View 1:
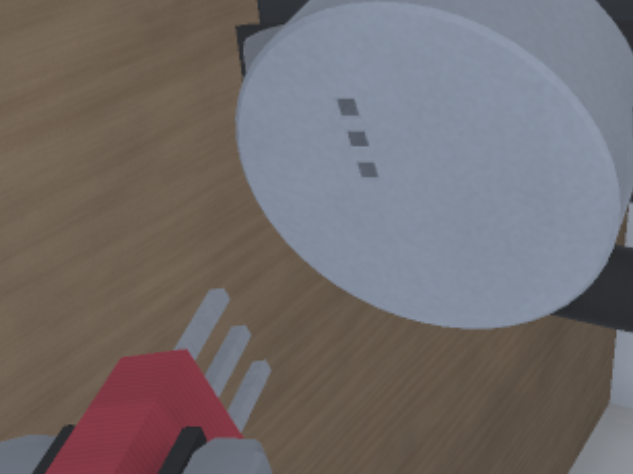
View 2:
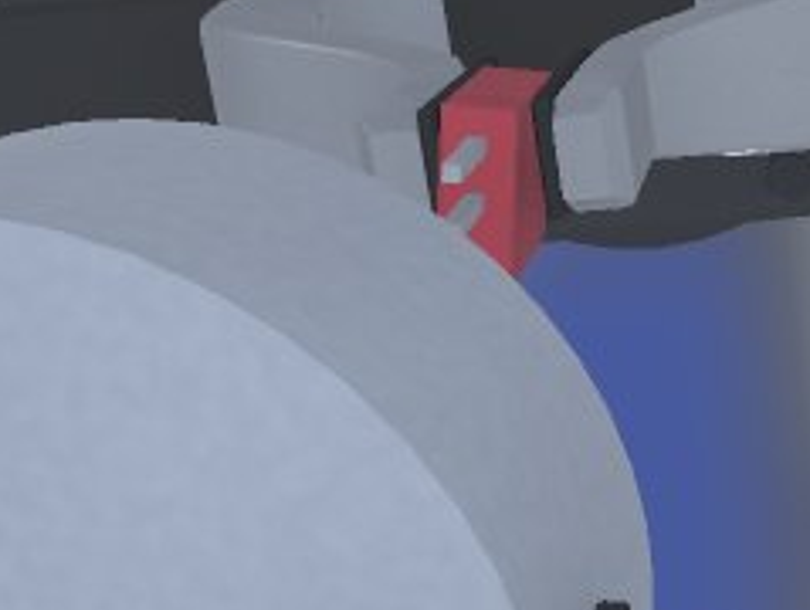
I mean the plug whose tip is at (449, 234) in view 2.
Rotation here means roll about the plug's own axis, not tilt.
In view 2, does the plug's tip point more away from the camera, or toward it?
toward
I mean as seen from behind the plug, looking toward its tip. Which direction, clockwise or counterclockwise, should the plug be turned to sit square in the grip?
clockwise
